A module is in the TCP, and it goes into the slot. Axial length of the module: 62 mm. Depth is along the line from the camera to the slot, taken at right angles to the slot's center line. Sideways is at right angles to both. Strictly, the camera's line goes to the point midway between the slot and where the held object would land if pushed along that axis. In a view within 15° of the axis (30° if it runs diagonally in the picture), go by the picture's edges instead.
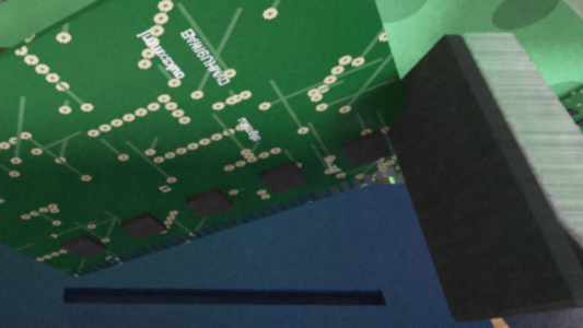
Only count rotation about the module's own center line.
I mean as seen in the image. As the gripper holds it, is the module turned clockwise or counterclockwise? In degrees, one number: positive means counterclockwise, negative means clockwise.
5
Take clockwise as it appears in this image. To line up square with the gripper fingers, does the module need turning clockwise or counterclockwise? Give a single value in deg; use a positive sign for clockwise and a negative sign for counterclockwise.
5
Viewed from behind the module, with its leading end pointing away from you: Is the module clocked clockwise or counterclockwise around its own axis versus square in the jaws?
Counterclockwise
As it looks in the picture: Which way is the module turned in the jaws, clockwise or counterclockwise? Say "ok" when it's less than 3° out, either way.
Counterclockwise
